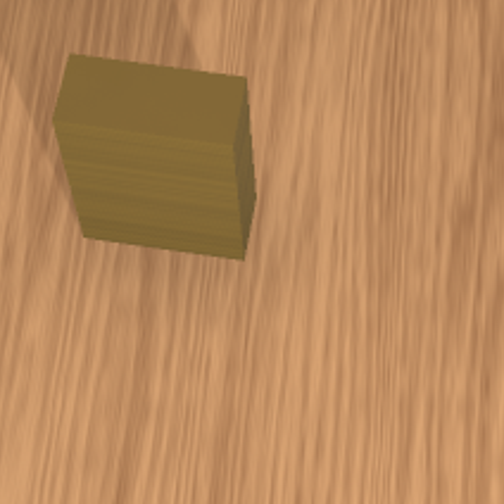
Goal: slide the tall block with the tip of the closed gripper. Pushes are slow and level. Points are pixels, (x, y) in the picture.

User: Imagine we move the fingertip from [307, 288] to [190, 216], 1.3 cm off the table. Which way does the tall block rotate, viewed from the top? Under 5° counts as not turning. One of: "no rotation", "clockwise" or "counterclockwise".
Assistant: no rotation
